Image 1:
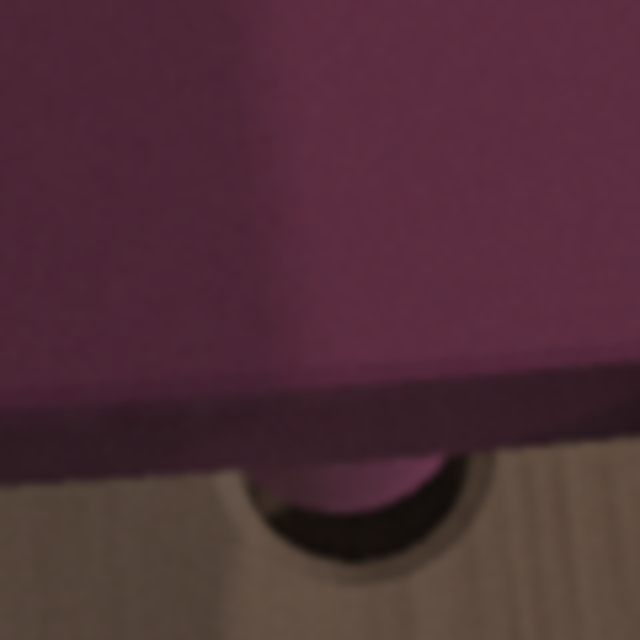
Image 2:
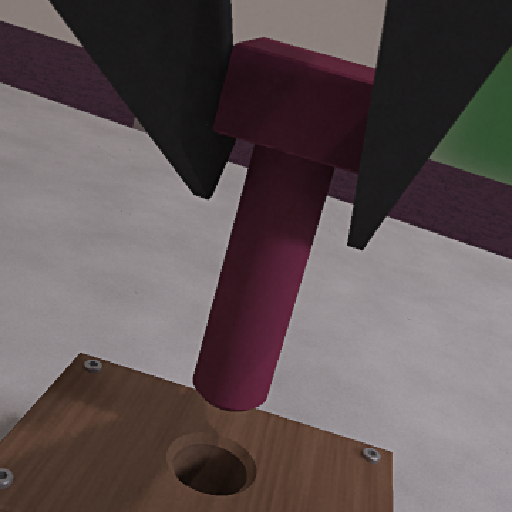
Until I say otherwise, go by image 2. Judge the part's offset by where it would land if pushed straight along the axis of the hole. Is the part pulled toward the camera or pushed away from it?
pushed
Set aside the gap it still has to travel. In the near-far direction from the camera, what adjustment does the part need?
Move it nearer the camera.
